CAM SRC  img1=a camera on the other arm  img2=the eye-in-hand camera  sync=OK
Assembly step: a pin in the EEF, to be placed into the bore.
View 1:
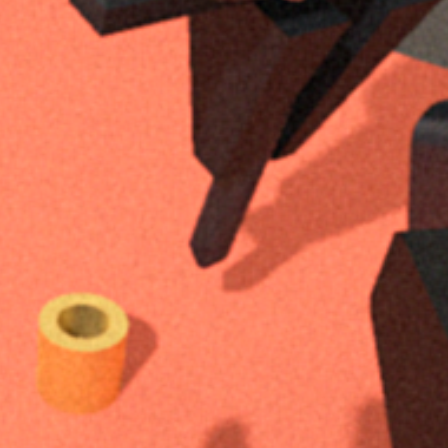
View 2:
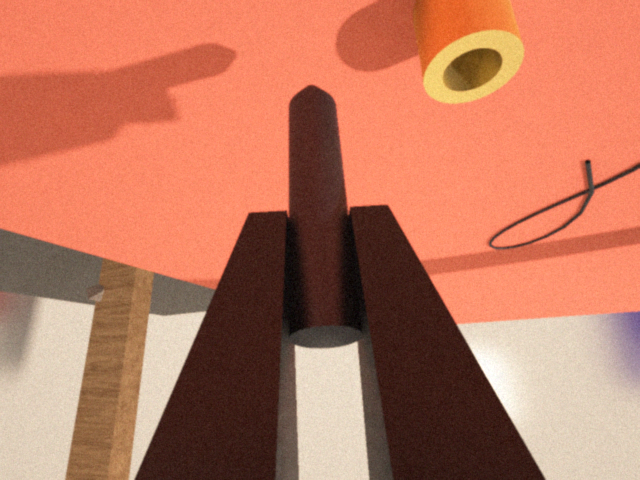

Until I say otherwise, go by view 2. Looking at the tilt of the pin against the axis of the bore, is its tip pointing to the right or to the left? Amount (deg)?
4.3 deg left
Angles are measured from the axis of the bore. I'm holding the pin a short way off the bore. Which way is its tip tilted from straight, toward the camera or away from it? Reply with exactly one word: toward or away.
away
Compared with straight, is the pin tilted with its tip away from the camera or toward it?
It's tilted with its tip away from the camera.
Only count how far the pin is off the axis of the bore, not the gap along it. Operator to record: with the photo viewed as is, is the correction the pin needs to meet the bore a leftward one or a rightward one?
Rightward
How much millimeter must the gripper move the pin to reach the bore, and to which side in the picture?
36 mm to the right
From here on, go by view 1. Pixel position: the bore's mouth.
(83, 321)
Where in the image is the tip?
(202, 264)
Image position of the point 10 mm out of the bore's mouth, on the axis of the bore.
(85, 288)
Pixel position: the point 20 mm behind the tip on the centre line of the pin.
(224, 209)
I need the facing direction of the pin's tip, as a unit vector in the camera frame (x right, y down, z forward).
[-0.17, 0.60, 0.78]
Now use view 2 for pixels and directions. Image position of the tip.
(311, 91)
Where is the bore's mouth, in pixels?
(471, 71)
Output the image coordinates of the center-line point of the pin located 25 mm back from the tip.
(316, 172)
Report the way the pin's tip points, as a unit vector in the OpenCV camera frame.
[-0.05, -0.84, 0.54]
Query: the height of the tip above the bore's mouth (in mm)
3
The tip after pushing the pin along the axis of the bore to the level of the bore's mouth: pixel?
(311, 81)
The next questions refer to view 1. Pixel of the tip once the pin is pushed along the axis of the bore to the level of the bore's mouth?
(200, 273)
